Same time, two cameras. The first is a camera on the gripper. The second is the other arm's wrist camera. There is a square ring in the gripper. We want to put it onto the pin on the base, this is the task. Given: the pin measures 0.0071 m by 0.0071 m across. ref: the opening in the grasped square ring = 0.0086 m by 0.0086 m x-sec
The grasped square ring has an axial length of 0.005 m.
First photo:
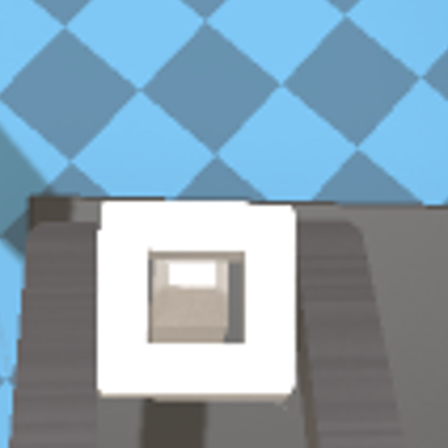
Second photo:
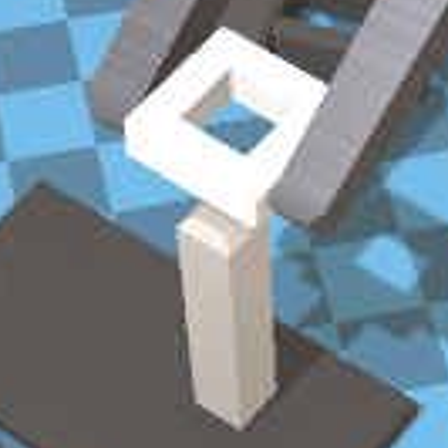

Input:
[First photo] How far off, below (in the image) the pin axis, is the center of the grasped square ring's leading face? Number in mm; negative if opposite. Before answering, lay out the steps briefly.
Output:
Lower end at [195, 306], pin at [191, 287]
Gap along the axis ≈ 8.2 mm
Pushed straight on, it lands at [191, 323]
Its miss has a component of 35.9 px toward the bottom of the picture
Scale that way ≈ 10.23 px/mm
Offset = 35.9 / 10.23 = 3.5 mm
Final answer: 3.5
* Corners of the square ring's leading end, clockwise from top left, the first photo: [103, 214], [289, 217], [289, 401], [97, 398]
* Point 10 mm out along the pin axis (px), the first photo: [196, 264]
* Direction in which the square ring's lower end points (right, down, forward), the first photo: [-0.05, 0.25, 0.97]
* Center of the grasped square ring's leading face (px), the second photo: [238, 141]
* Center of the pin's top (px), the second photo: [222, 212]
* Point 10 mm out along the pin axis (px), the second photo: [217, 150]
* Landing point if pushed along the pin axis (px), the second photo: [241, 192]
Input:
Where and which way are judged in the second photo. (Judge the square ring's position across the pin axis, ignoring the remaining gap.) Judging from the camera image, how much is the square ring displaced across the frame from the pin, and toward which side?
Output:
2.2 mm toward the right
